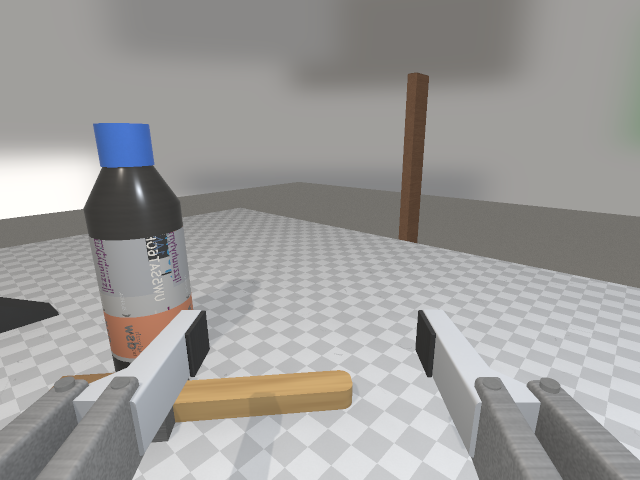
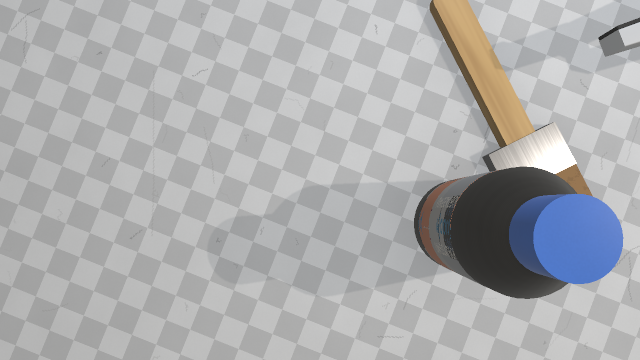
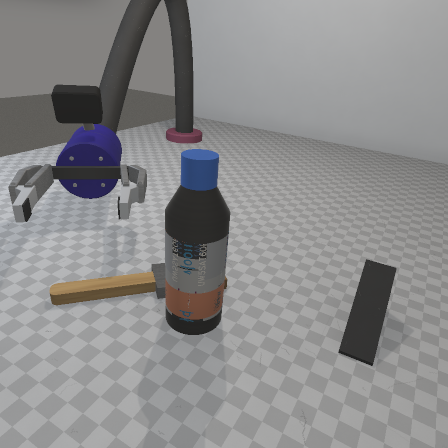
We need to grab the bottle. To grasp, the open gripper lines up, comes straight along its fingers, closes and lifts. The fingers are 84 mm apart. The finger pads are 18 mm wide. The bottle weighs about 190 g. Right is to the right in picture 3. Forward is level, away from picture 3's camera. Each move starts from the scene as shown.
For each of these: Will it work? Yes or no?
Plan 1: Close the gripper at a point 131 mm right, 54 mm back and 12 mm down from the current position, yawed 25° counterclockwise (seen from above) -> Yes
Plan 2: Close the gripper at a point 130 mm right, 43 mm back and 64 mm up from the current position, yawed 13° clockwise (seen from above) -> No
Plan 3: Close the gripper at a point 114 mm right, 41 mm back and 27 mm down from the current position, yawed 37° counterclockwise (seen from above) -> No
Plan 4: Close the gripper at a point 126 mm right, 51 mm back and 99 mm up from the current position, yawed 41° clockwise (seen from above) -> No
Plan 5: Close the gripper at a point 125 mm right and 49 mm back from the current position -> Yes
